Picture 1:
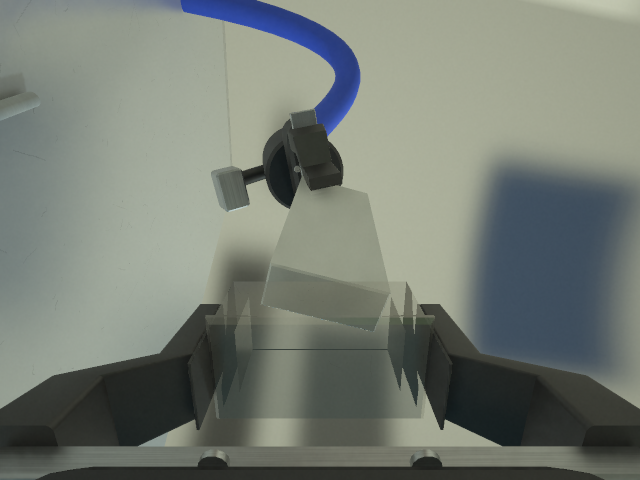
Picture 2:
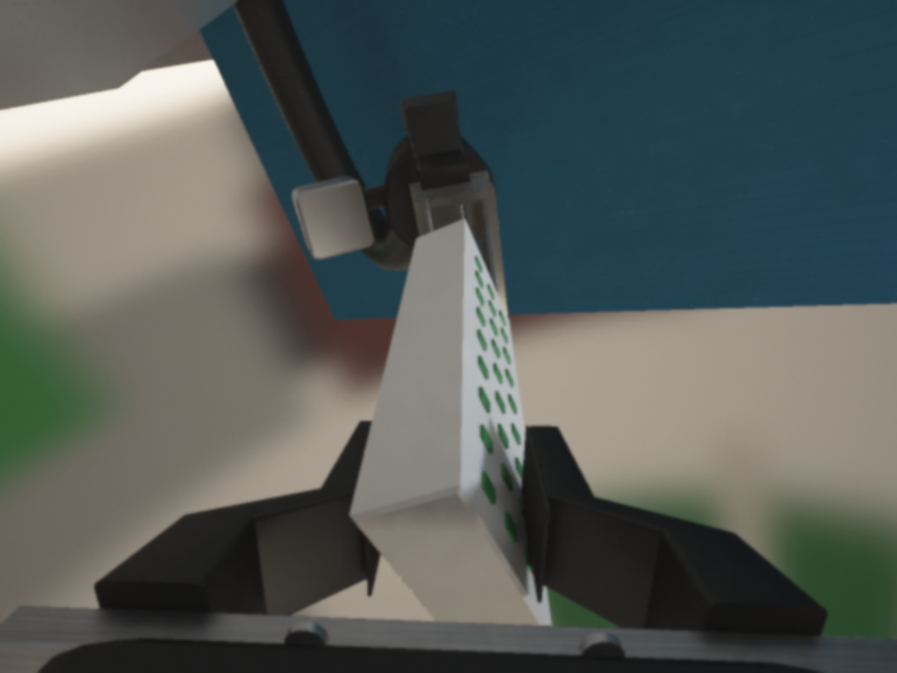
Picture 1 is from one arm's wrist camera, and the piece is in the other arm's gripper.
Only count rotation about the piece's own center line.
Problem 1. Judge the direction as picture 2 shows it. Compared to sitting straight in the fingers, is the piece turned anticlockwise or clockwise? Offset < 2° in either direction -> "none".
anticlockwise
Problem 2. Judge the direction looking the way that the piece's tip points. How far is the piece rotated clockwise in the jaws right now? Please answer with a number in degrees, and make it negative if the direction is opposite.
-24
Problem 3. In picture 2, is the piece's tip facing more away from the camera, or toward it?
away
